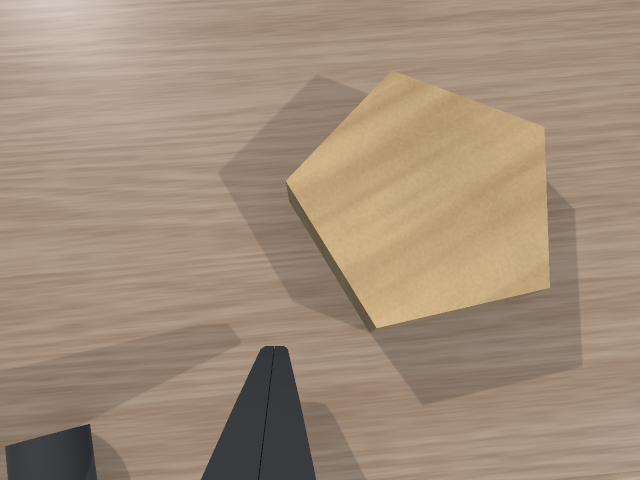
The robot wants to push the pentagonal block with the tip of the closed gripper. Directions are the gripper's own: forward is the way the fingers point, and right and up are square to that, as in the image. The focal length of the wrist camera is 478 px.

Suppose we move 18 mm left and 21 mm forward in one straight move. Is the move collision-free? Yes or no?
No
